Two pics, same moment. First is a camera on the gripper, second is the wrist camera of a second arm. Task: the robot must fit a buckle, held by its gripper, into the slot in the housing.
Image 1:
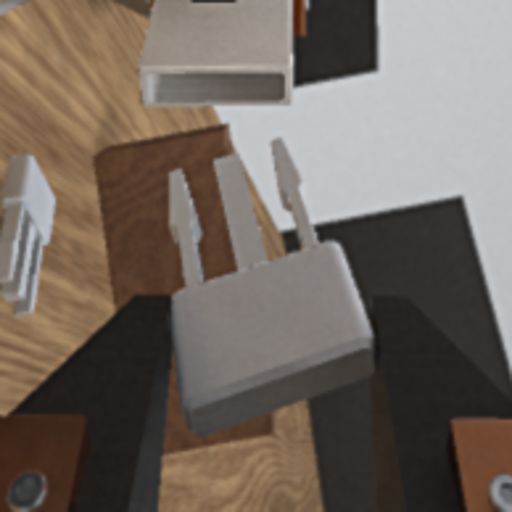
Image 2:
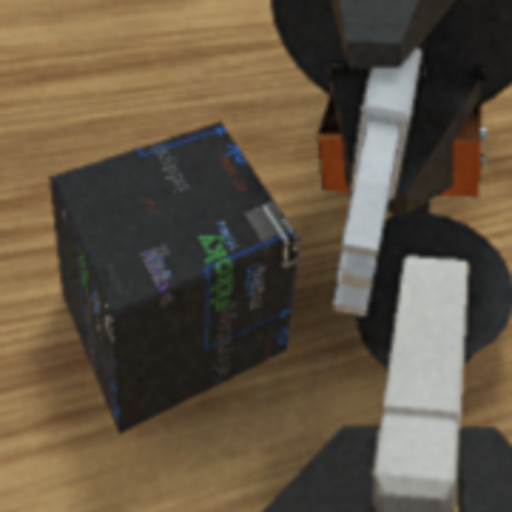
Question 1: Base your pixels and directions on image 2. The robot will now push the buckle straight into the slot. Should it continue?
No. Tilt the buckle's back end 14 degrees away from the camera, pivoting on its tip. Turn it 9 degrees clockwise, as seen from its back end. Move the buckle 14.3 mm right. Then slide it straight in.

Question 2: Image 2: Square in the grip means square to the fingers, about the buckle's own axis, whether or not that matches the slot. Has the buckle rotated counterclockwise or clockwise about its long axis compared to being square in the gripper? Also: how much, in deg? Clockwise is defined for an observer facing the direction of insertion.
counterclockwise, 11 degrees

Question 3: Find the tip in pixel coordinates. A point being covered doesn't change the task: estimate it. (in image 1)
(228, 165)

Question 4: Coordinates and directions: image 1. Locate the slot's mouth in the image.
(216, 87)

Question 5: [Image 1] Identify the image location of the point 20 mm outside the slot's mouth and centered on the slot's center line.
(207, 170)

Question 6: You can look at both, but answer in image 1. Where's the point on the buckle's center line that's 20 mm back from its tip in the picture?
(250, 252)

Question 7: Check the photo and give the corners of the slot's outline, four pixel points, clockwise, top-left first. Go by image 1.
(145, 73), (285, 71), (285, 101), (148, 103)

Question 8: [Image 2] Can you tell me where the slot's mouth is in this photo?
(434, 322)

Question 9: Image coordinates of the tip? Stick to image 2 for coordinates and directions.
(354, 281)

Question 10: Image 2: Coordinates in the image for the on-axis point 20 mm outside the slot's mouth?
(443, 235)

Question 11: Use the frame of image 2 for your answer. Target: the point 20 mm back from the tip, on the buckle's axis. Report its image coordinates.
(373, 183)

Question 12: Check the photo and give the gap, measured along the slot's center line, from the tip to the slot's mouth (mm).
5.5 mm

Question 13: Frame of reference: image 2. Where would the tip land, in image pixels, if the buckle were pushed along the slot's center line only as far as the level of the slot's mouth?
(349, 307)

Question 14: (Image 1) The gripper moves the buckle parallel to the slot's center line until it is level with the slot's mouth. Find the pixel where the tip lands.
(230, 143)

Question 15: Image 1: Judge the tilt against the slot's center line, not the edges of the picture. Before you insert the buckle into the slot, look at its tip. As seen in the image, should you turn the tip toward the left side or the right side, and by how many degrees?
The right side, 13 degrees

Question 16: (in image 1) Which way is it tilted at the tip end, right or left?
left
